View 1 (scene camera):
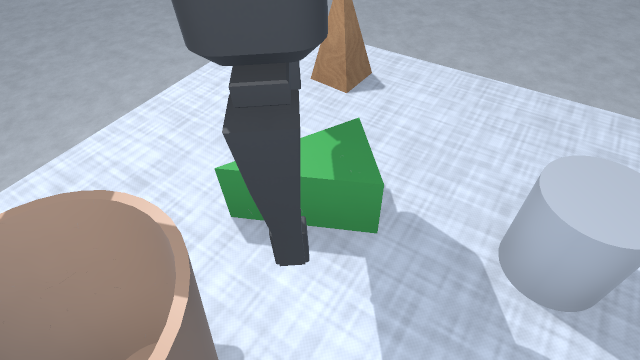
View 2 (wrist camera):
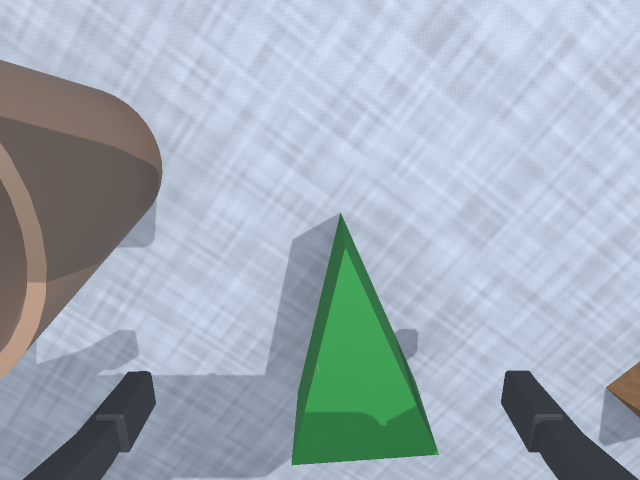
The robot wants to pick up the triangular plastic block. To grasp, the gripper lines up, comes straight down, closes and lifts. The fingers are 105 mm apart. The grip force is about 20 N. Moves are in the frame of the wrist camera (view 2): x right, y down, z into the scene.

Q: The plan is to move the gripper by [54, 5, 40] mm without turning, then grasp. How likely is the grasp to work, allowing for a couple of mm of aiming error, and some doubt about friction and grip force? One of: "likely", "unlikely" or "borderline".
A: unlikely
